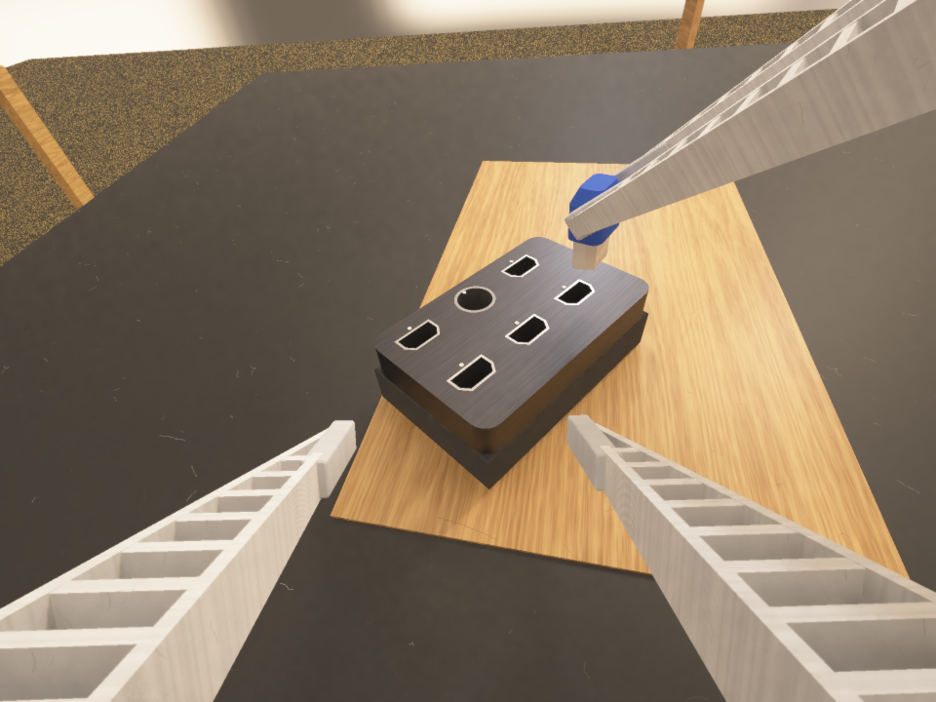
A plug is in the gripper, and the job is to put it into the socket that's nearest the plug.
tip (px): (590, 259)
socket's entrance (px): (576, 293)
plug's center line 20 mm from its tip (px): (595, 218)
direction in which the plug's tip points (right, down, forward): [0.09, 0.73, 0.67]
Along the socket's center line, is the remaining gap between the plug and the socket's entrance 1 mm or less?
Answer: no
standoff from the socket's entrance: 25.9 mm
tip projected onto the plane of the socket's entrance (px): (583, 304)
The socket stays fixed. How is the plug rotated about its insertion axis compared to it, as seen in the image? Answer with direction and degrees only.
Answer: counterclockwise 10 degrees
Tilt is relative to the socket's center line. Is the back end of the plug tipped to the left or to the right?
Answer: left
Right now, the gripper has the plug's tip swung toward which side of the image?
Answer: Right
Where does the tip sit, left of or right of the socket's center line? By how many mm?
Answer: 4.4 mm right
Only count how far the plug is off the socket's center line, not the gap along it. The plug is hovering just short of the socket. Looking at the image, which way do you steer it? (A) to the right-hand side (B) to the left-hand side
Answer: B
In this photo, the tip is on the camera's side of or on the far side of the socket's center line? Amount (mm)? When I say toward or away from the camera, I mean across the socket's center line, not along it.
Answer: 8.2 mm to the camera's side
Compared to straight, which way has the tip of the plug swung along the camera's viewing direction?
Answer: Toward the camera
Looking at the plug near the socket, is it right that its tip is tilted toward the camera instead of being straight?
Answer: Yes
